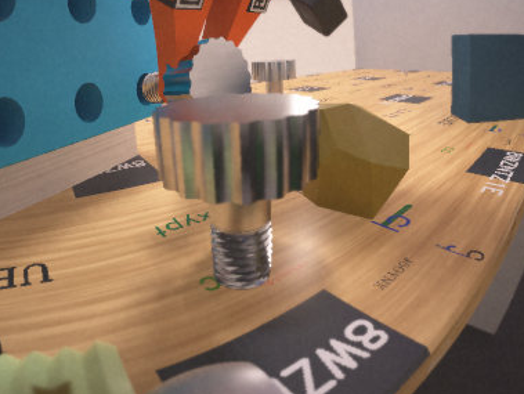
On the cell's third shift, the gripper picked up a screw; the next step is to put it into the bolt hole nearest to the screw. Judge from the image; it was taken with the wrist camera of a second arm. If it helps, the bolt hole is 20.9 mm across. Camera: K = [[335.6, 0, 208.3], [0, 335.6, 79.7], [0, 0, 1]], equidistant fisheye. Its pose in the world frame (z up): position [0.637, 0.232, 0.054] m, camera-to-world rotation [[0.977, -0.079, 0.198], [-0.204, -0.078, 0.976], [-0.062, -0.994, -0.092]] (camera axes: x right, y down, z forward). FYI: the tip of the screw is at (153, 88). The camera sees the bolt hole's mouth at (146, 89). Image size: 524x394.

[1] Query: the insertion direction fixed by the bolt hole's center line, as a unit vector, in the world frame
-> [-0.80, 0.60, 0.00]
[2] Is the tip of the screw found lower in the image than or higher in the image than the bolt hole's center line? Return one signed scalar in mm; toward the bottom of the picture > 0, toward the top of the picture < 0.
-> -0.7
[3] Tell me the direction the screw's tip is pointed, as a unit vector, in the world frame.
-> [-0.57, 0.82, -0.08]
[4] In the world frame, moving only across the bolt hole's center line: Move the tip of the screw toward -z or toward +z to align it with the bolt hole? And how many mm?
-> -z, 0.3 mm
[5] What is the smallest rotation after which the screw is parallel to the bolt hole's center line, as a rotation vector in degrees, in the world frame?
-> [3, 4, 18]
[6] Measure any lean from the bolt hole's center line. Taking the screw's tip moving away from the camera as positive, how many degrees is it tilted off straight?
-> 18.8°
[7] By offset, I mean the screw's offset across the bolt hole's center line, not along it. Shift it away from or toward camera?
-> Toward
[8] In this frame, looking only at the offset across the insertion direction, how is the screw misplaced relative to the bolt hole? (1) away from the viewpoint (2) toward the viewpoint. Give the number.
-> 1
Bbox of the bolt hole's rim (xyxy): [136, 73, 155, 105]
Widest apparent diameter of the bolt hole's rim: 33 px
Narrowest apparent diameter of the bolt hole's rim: 19 px
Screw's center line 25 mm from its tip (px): (179, 86)
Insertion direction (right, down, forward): [-0.90, 0.02, 0.43]
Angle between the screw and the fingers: 57.7°
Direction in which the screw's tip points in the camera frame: [-0.72, 0.06, 0.69]
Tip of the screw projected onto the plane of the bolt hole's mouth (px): (148, 88)
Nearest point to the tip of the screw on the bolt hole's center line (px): (151, 89)
